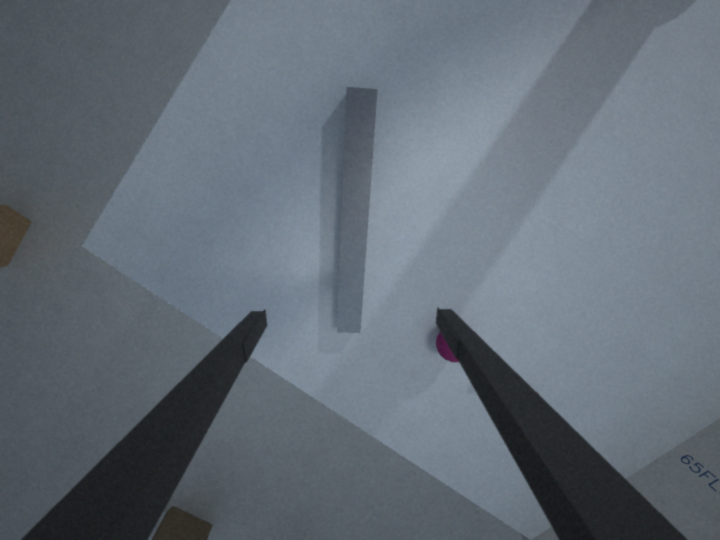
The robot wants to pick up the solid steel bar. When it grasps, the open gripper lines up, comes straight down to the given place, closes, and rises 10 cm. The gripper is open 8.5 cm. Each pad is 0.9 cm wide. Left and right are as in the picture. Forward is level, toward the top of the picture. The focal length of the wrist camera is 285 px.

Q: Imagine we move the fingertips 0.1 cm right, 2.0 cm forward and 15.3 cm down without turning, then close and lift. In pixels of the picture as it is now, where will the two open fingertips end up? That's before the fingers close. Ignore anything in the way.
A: (309, 224) and (395, 224)

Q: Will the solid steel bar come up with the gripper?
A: Yes.

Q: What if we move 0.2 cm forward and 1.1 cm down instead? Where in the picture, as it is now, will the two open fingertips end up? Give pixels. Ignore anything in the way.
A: (272, 304) and (430, 302)

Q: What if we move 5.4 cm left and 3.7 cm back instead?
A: (171, 381) and (331, 378)

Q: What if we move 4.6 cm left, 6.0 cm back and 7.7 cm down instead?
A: (243, 339) and (348, 338)

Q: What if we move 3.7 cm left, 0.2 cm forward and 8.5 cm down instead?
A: (249, 263) and (359, 262)

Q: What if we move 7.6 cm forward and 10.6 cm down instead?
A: (295, 162) and (405, 163)

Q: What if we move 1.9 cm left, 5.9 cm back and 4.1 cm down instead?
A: (265, 365) and (386, 363)

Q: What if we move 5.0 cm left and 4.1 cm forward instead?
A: (144, 236) and (334, 236)

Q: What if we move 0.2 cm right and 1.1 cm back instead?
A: (271, 335) and (437, 333)
